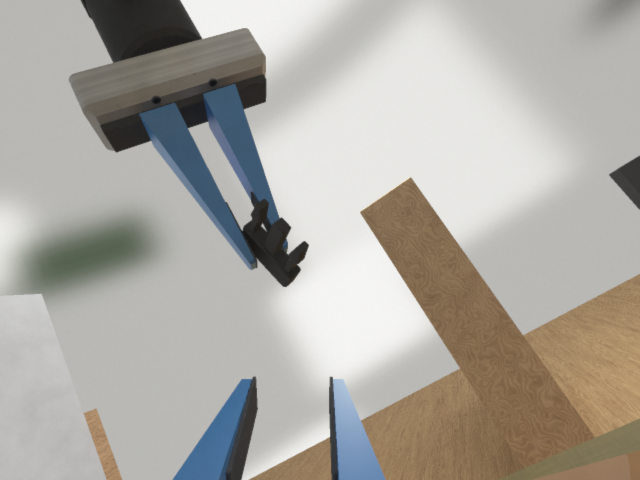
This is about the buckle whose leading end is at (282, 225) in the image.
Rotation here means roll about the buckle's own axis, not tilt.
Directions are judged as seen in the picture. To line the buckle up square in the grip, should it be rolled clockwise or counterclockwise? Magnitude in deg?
clockwise, 15 deg
